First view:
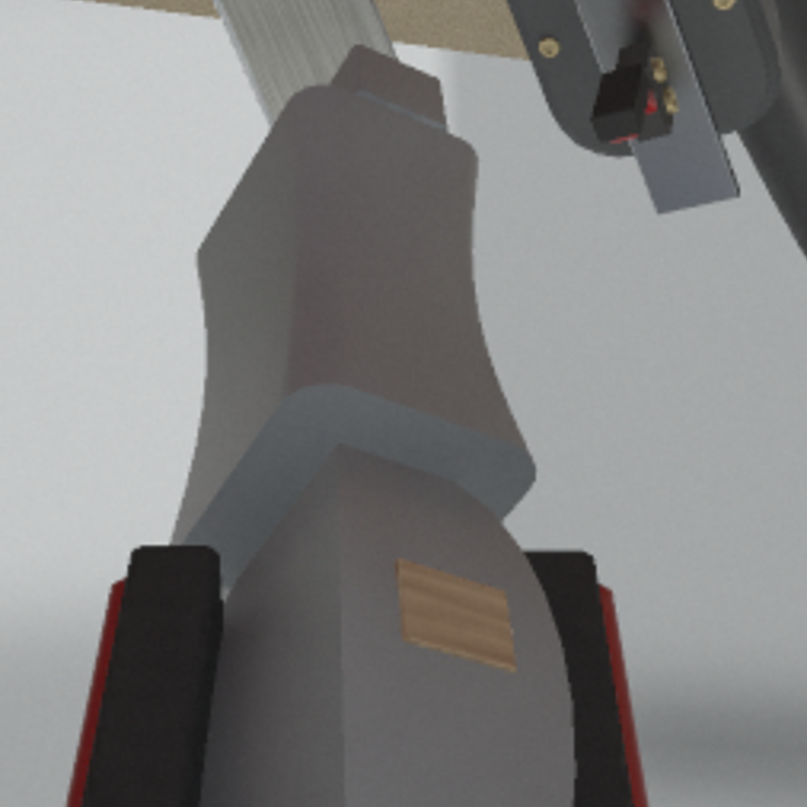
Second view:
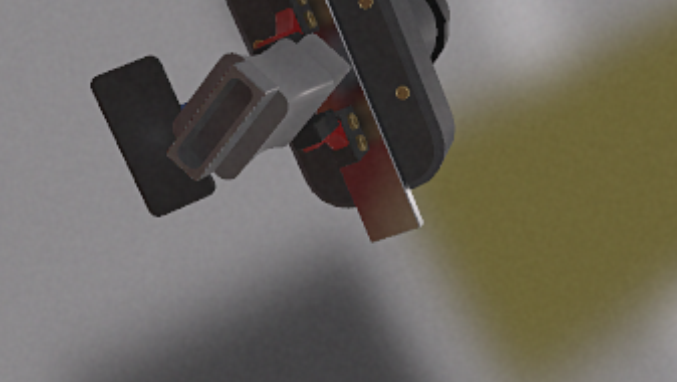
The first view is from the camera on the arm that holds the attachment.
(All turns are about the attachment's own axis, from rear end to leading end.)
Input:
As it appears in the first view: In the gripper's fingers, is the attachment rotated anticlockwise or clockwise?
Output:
clockwise
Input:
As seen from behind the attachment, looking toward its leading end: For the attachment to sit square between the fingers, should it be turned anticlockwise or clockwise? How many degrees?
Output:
anticlockwise, 28°
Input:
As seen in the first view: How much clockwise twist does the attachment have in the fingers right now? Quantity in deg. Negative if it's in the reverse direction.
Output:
28
